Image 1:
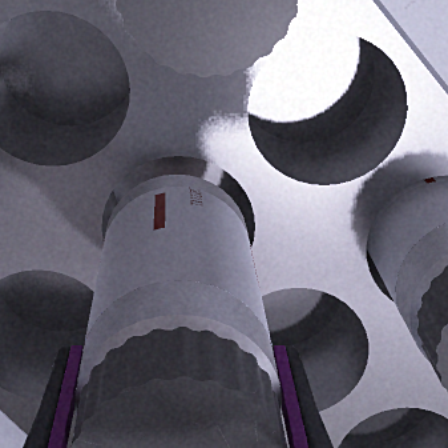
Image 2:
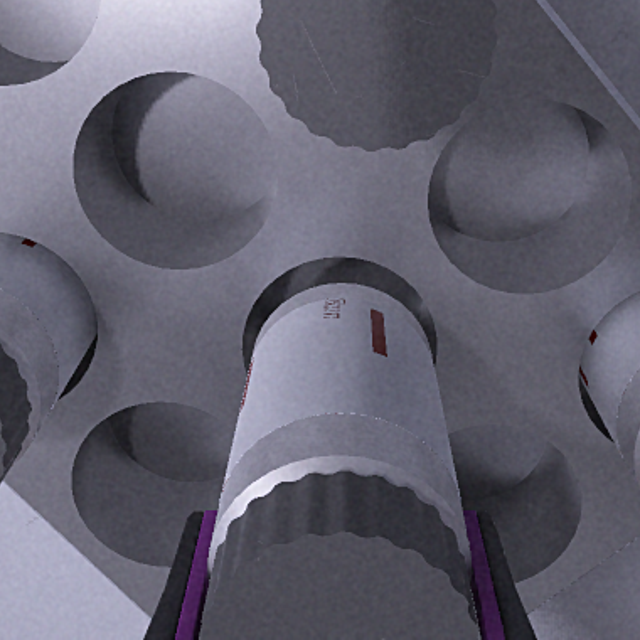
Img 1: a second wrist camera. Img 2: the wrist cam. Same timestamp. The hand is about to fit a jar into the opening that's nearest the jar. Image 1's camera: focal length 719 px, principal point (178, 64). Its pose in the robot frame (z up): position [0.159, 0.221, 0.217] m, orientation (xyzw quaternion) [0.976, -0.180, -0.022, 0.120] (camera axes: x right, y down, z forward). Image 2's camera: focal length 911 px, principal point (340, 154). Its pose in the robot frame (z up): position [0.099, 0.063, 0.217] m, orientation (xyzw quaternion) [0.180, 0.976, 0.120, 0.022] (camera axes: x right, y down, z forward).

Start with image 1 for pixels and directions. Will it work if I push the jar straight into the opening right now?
Yes. It's lined up and straight, so guide it straight in.
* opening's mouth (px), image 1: (178, 228)
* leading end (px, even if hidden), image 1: (176, 236)
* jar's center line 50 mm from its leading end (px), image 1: (178, 367)
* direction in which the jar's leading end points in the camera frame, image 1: [-0.01, -0.24, 0.97]
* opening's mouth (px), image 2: (339, 348)
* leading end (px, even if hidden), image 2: (342, 362)
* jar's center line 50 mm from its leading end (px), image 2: (340, 524)
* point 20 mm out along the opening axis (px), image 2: (339, 398)
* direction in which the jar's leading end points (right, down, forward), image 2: [0.01, -0.24, 0.97]
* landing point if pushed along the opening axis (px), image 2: (342, 350)
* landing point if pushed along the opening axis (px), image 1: (176, 227)
